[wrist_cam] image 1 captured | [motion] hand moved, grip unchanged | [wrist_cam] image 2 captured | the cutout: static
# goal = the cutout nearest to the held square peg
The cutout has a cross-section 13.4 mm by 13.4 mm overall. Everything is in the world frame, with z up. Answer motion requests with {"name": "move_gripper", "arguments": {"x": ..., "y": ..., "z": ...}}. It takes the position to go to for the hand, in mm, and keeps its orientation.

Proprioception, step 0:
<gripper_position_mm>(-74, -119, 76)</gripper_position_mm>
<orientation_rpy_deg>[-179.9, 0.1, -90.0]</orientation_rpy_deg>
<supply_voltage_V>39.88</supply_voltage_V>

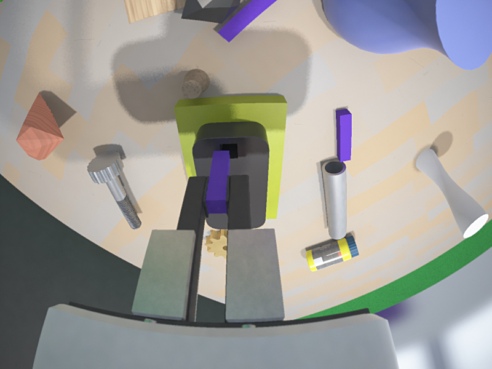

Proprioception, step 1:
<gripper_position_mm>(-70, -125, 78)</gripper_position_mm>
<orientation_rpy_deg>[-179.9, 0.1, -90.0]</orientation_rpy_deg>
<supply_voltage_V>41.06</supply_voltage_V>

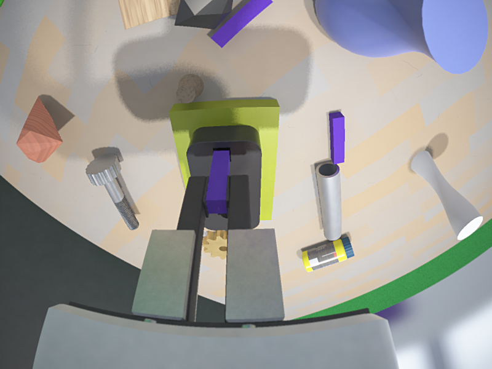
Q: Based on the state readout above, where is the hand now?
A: (-70, -125, 78)

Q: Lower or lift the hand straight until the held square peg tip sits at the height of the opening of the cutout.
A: {"name": "move_gripper", "arguments": {"x": -70, "y": -125, "z": 76}}

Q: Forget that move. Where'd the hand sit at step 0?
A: (-74, -119, 76)
